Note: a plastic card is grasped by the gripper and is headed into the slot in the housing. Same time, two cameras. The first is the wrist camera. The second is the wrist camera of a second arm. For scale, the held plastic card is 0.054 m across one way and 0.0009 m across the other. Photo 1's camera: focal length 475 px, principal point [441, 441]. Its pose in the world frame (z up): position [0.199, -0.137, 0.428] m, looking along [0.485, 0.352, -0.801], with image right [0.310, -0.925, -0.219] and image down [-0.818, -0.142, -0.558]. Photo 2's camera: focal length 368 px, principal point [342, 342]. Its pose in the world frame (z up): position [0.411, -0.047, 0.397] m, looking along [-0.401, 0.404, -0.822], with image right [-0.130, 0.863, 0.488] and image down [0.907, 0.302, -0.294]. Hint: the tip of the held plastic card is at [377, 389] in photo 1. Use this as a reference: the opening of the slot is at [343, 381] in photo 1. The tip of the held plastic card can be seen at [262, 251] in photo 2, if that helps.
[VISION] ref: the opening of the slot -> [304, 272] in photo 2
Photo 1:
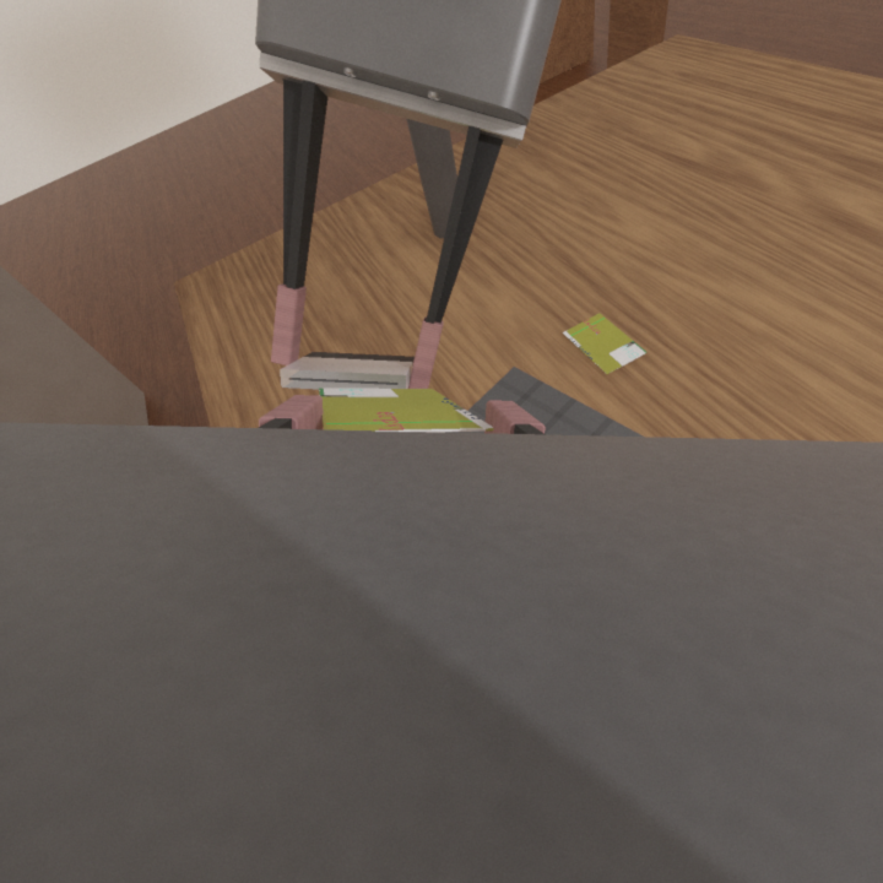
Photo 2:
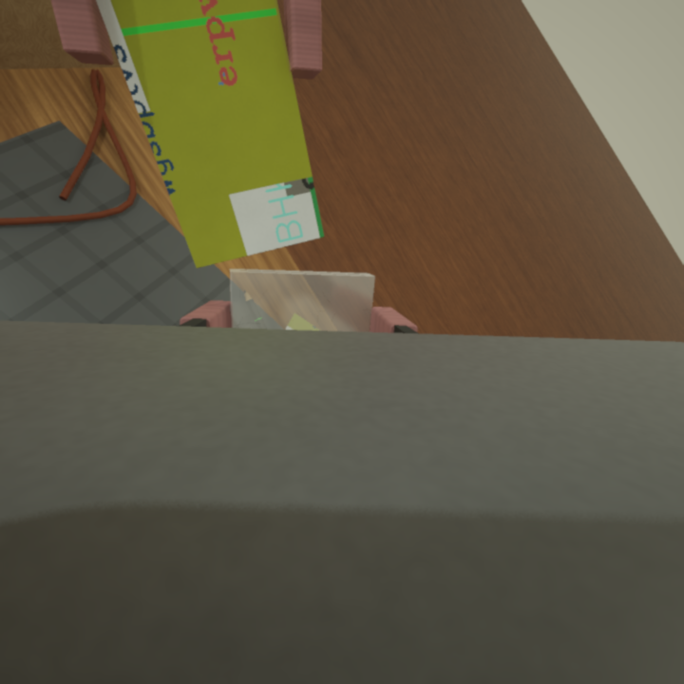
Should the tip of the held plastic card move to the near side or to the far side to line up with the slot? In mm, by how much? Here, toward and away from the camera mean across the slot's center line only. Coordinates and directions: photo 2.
Far side, 1.3 mm
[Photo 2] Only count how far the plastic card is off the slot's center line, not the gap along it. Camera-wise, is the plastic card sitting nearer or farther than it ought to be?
nearer
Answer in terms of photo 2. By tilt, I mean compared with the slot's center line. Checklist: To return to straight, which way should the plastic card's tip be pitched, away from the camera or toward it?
The tip should be pitched 7.6° toward the camera.
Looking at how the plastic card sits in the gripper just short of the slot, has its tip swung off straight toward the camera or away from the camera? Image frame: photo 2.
Its tip has swung 7.6° away from the camera.
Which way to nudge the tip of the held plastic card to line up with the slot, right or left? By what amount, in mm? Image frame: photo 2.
Right, 18.1 mm
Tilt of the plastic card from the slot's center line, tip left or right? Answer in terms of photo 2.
Right
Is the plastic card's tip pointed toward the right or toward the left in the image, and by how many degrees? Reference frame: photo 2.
Toward the right, 15.7°
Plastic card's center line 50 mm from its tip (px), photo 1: [394, 409]
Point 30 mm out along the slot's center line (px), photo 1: [327, 396]
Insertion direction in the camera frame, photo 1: [0.03, -0.34, 0.94]
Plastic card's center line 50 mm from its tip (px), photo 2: [222, 112]
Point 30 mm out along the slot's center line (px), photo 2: [308, 198]
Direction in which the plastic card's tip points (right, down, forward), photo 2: [0.18, 0.87, 0.46]
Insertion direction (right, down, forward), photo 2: [-0.07, 0.95, 0.31]
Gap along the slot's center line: 7.8 mm
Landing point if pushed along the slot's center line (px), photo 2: [262, 270]
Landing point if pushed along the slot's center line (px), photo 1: [379, 385]
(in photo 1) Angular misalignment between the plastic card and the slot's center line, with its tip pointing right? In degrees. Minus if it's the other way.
-16.8
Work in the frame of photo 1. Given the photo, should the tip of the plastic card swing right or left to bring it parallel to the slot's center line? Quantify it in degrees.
Right, 16.8 degrees
